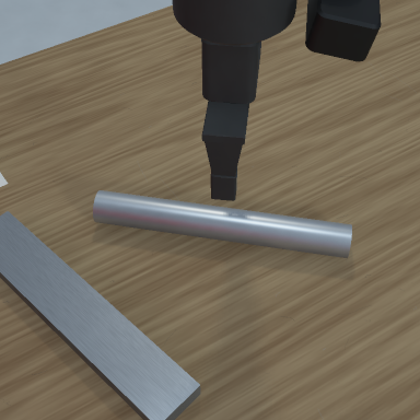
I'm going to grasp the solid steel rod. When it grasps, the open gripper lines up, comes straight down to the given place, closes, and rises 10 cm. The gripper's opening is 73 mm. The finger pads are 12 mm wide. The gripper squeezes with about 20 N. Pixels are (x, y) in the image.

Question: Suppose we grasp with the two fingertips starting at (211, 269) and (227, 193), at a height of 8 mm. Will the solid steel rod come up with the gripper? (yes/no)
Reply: yes
